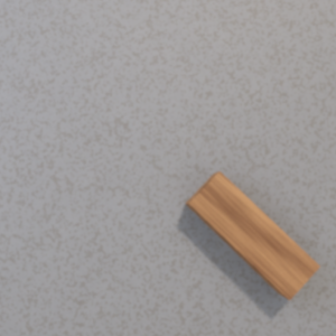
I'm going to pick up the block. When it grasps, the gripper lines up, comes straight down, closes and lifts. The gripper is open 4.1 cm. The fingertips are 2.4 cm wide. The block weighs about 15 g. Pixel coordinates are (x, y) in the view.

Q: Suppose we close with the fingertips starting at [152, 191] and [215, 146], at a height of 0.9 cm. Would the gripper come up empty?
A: Yes
